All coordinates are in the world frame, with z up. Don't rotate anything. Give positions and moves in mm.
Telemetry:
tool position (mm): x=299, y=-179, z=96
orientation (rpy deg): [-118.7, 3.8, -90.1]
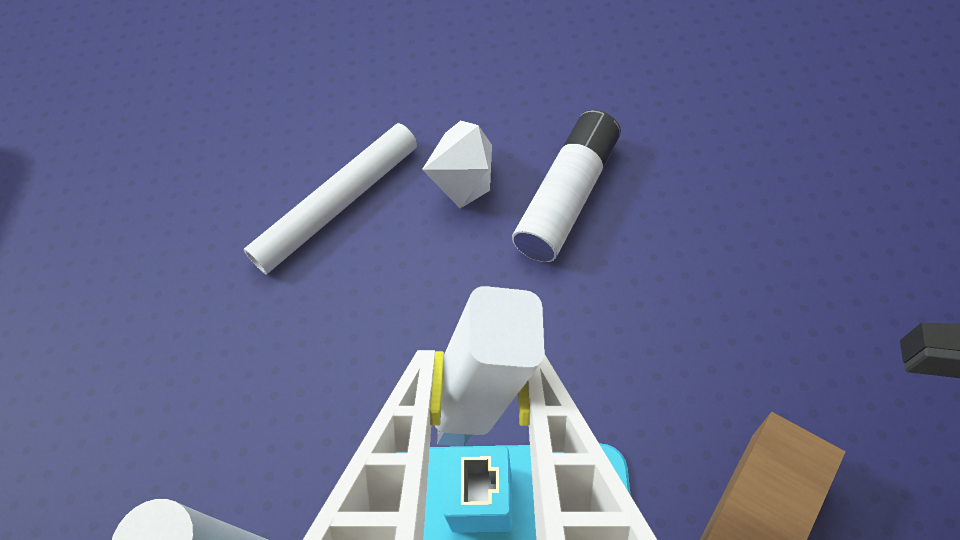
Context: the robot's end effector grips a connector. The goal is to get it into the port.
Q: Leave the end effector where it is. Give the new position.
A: x=299, y=-179, z=96
